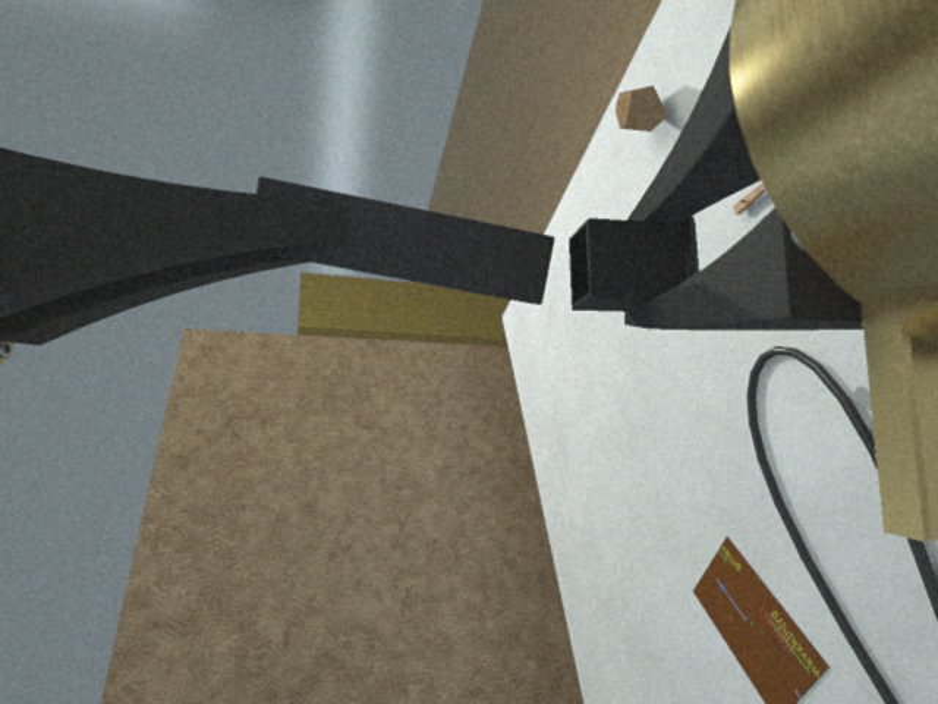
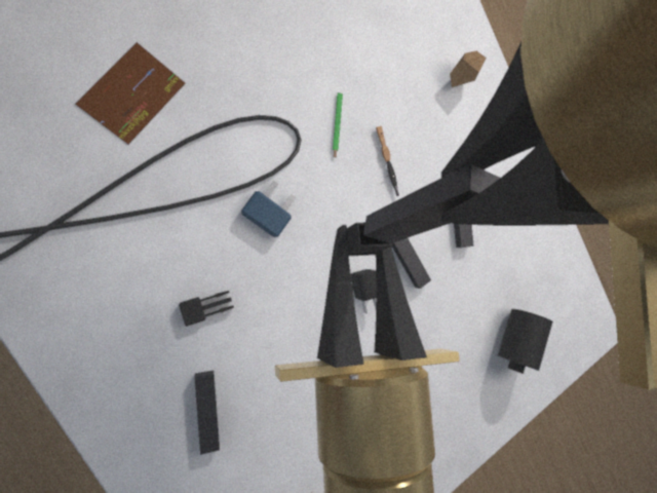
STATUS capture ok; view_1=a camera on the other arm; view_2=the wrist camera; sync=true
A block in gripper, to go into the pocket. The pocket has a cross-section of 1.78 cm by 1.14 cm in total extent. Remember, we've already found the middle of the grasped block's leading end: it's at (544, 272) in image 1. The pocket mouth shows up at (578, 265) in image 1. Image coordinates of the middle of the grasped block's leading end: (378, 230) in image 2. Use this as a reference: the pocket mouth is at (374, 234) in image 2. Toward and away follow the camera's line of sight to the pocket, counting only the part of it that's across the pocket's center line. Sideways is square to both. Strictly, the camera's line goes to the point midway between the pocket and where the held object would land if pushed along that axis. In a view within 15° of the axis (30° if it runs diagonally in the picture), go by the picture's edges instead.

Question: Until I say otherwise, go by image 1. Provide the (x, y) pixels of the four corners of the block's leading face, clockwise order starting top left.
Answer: (546, 242), (555, 239), (542, 303), (534, 302)

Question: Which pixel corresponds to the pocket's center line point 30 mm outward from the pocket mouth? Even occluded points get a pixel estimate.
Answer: (465, 260)

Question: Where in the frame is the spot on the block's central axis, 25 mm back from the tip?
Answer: (448, 253)

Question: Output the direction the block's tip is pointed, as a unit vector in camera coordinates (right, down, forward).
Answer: [0.98, 0.17, 0.11]

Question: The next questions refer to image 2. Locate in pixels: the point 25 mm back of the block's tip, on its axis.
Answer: (407, 217)

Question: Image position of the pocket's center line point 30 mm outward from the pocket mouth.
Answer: (399, 222)

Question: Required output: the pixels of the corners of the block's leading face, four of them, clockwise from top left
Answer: (366, 217), (391, 225), (390, 242), (364, 234)

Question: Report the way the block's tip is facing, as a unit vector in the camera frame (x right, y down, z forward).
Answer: [-0.43, 0.19, 0.88]

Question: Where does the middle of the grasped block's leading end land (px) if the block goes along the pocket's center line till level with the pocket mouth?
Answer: (371, 233)

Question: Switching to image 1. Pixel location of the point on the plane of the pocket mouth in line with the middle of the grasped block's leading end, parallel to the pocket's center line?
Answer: (578, 273)

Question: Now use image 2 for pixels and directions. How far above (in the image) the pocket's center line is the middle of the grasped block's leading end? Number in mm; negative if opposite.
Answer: 1.3

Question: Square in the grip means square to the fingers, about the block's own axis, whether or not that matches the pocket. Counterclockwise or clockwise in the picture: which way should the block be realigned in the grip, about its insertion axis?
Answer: counterclockwise

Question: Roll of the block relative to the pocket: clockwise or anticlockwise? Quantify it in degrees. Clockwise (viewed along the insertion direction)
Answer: 15° clockwise

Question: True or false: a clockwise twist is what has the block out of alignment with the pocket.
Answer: True

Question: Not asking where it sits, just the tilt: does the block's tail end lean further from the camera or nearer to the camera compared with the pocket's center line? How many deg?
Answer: 10° further

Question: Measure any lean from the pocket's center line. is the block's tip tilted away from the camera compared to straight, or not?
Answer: no

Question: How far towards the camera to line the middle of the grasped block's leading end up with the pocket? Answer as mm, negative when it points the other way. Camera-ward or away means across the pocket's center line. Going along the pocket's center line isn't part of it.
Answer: -1.6

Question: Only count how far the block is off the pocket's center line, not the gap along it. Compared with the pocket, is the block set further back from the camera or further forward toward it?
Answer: Further forward
